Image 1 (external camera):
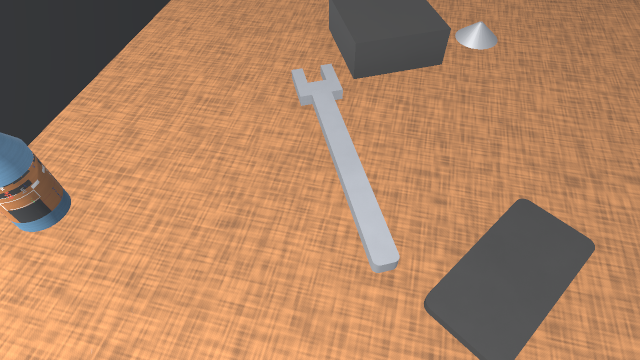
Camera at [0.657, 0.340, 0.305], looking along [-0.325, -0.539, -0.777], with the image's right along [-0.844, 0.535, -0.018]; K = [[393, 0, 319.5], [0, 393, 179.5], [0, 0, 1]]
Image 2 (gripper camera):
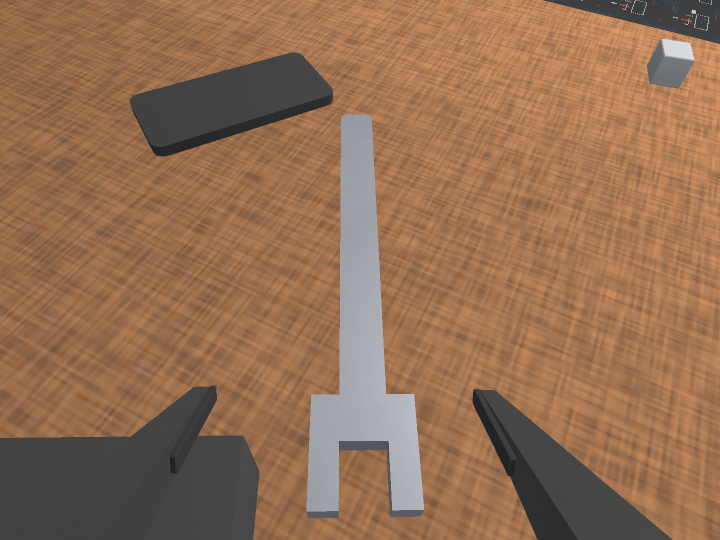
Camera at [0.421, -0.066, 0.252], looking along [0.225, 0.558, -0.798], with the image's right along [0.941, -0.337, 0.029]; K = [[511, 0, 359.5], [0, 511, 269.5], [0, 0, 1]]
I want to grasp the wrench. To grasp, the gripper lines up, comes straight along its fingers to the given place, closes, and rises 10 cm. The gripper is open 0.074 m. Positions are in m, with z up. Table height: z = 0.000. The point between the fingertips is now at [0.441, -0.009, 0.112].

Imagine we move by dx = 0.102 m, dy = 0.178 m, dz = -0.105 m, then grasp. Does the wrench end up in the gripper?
No.
